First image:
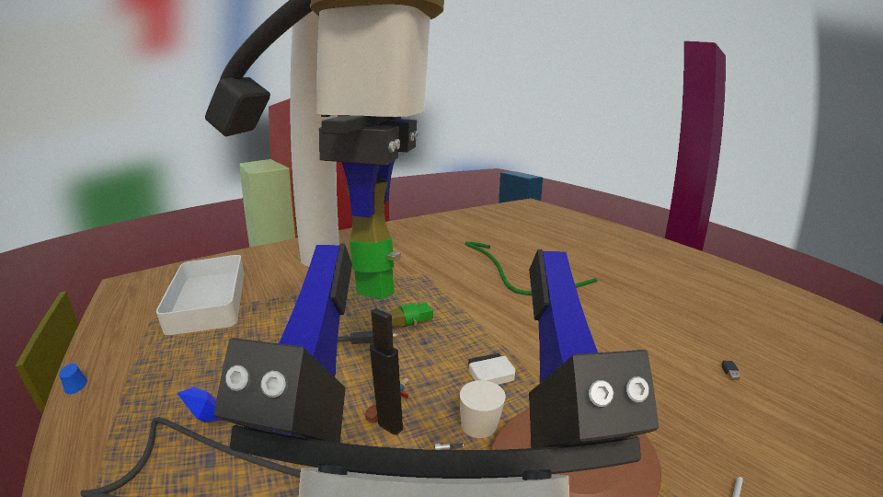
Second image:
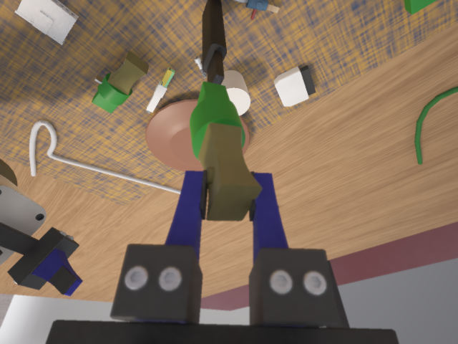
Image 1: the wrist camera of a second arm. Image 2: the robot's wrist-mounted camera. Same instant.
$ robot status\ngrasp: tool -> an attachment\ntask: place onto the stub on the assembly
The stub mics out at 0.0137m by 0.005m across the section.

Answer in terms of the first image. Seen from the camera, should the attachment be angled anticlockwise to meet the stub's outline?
No
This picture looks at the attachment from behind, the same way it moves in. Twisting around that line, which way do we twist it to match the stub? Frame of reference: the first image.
Clockwise.
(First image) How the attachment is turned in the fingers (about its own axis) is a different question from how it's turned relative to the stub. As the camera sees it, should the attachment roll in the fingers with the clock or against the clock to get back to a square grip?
against the clock
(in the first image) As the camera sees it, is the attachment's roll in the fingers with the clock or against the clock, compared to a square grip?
with the clock
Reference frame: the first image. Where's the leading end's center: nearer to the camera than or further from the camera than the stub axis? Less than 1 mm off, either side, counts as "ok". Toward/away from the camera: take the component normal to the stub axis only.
Nearer
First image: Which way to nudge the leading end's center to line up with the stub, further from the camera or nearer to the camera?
Further
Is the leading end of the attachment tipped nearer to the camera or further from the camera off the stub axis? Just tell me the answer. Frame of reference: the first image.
Nearer
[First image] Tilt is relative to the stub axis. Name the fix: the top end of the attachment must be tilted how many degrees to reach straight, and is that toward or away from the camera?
7.9 degrees toward the camera
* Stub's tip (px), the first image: (381, 311)
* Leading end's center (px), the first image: (375, 293)
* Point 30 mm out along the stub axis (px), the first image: (378, 268)
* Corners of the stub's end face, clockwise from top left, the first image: (371, 309), (376, 307), (390, 313), (386, 316)
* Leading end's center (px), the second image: (209, 101)
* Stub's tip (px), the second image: (215, 87)
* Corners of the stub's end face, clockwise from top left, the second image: (216, 76), (223, 79), (214, 97), (208, 95)
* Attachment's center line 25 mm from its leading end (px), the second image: (216, 131)
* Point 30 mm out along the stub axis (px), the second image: (217, 123)
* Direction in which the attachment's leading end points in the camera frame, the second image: [-0.18, -0.73, 0.66]
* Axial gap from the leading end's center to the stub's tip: 14.4 mm
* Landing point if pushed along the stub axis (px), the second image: (208, 85)
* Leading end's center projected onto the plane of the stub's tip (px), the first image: (376, 314)
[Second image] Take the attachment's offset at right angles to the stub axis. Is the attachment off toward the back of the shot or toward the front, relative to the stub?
Toward the front
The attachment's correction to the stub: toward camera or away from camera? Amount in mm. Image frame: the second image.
Away from camera, 1.4 mm.
